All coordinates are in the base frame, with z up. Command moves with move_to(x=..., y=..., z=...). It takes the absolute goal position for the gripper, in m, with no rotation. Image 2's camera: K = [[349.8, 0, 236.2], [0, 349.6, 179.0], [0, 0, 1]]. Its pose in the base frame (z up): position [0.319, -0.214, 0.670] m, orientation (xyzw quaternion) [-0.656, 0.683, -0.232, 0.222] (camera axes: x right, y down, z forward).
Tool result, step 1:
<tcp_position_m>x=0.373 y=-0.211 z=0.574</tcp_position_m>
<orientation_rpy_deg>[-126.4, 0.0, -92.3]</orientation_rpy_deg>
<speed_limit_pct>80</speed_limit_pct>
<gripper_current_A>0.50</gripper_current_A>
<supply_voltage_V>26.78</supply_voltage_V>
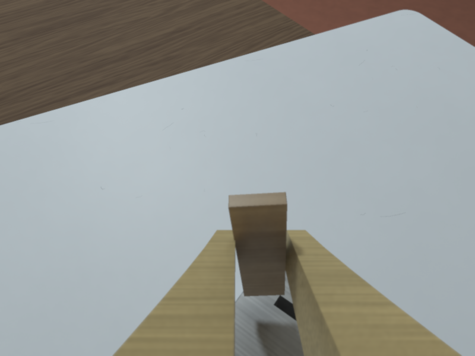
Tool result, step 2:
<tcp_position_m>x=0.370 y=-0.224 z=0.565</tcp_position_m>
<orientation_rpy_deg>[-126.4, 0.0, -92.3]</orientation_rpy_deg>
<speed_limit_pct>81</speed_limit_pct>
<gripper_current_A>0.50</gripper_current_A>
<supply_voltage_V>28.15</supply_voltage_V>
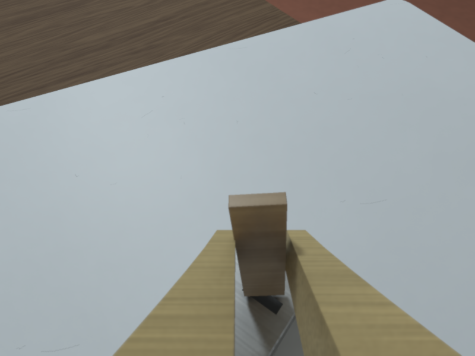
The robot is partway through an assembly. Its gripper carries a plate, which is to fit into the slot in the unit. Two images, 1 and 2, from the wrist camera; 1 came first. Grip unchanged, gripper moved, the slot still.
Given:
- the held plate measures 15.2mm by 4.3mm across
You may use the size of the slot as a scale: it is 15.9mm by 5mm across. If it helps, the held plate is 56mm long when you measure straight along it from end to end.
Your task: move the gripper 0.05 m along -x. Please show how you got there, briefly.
Now at x=0.370 y=-0.224 z=0.565
Move by x=-0.050 y=0.000 z=0.000
x: 0.370 - 0.050 = 0.320
y: -0.224 + 0.000 = -0.224
z: 0.565 + 0.000 = 0.565
So: move_to(x=0.320, y=-0.224, z=0.565)
